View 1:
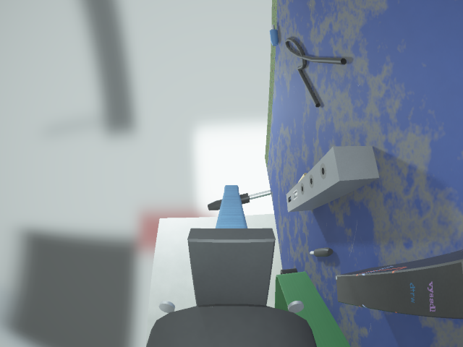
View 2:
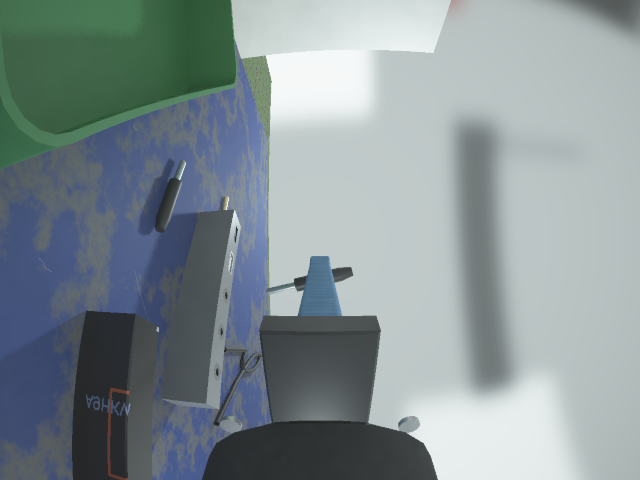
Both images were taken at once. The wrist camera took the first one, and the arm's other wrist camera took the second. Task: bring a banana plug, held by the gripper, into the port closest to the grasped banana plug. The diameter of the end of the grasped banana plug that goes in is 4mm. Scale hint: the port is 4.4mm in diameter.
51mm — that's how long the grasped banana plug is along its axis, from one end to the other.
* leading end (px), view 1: (271, 192)
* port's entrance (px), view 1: (302, 188)
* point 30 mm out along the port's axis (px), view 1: (265, 191)
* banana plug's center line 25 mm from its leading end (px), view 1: (240, 199)
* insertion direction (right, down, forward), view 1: [1.00, -0.05, -0.02]
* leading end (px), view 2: (266, 291)
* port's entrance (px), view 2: (226, 295)
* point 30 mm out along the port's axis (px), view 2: (274, 294)
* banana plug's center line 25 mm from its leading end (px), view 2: (307, 282)
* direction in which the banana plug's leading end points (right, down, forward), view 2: [-0.97, 0.25, 0.08]
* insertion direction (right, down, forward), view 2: [-1.00, 0.05, 0.02]
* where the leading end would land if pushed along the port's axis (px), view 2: (226, 292)
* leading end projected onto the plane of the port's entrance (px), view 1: (302, 189)
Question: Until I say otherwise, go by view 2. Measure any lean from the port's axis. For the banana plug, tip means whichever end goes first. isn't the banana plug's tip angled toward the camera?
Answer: no
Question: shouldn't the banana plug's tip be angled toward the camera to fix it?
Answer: yes
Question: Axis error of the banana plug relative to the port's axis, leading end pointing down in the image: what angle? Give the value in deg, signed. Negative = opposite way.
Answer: 10.6
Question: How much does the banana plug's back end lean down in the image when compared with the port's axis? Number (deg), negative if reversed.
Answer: -10.6
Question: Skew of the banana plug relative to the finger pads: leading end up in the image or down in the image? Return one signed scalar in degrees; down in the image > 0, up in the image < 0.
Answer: 15.1
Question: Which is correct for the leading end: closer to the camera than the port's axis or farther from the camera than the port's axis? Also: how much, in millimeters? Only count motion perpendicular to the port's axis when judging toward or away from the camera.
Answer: 0 mm
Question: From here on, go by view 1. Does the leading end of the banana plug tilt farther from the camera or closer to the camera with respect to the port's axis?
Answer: closer
